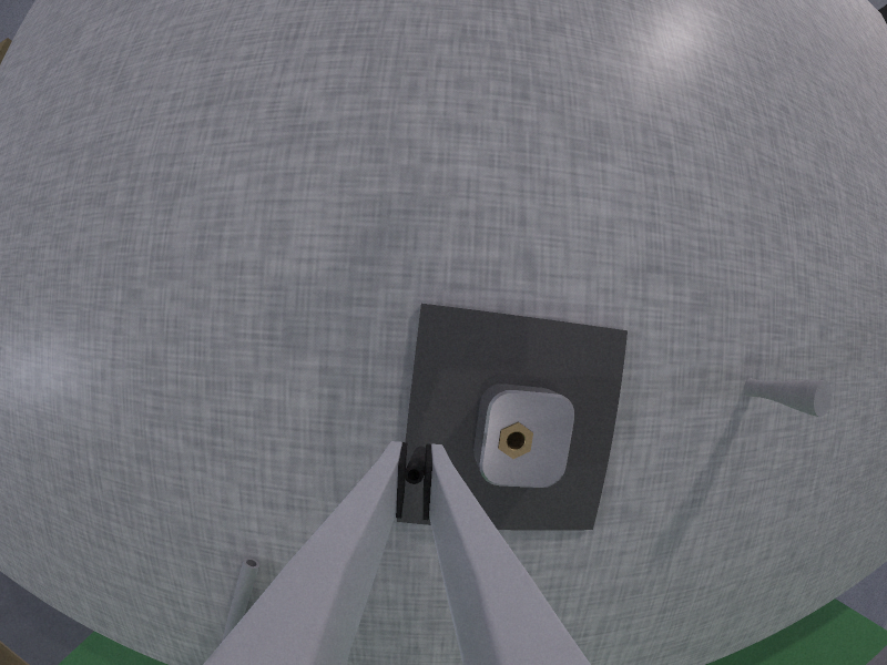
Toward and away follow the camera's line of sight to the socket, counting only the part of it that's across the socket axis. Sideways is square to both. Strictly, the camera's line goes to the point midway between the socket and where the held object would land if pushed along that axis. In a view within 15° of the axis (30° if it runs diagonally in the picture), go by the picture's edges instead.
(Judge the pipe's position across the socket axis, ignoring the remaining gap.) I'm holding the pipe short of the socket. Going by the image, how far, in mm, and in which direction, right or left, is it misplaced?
41.7 mm, left
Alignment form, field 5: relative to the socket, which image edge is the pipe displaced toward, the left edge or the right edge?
Left edge
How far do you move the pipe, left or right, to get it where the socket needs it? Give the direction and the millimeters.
41.7 mm right
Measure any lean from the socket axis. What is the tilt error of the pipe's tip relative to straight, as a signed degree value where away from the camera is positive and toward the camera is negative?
+9°
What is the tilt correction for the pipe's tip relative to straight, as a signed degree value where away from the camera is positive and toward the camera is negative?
-9°
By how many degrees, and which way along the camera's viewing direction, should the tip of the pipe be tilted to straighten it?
9° toward the camera
